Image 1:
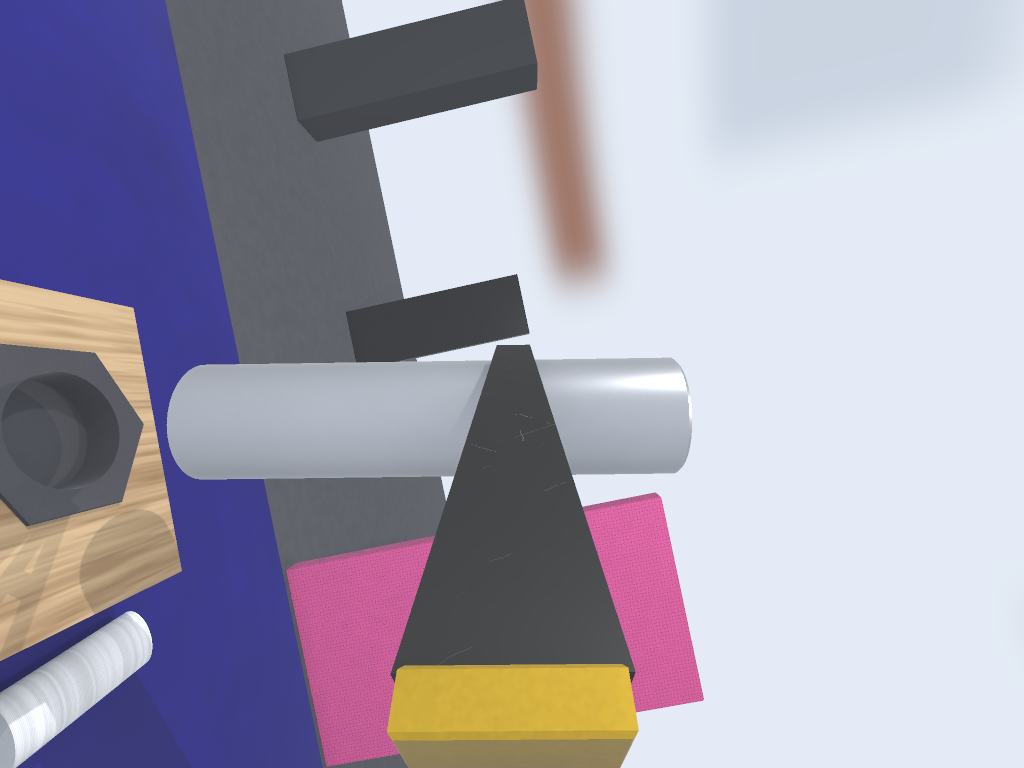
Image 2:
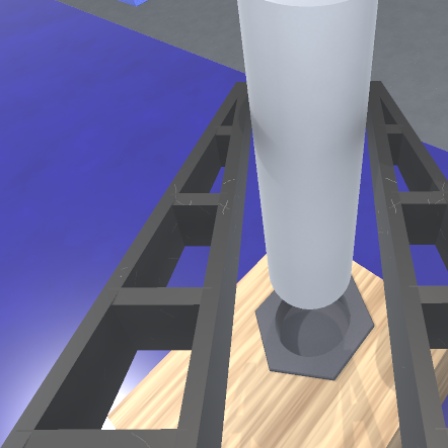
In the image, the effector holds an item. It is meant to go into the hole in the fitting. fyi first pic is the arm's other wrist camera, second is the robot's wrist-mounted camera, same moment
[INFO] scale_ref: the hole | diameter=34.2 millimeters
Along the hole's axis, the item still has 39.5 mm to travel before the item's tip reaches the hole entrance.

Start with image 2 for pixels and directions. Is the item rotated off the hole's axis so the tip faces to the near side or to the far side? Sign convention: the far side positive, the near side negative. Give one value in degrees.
8
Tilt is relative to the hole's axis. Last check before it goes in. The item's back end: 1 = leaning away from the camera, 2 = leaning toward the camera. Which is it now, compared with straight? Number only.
2
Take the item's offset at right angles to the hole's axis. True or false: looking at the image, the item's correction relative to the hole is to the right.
False
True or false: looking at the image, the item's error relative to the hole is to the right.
True
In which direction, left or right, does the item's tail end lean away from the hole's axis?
Right
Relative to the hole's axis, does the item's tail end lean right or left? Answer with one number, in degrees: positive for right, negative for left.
8
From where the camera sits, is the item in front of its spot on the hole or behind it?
in front
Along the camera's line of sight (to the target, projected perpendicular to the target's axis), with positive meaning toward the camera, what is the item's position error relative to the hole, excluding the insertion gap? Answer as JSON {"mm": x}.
{"mm": 3.7}
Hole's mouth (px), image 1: x=67, y=429
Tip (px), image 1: x=207, y=421
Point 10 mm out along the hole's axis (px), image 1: x=100, y=422
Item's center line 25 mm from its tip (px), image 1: x=294, y=420
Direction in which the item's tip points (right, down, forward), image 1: [-1.00, 0.01, 0.01]
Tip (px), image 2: x=310, y=267
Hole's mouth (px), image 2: x=312, y=317
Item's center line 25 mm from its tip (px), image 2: x=309, y=232
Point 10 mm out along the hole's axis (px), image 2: x=308, y=304
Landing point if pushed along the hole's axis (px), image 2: x=325, y=320
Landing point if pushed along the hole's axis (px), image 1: x=78, y=448
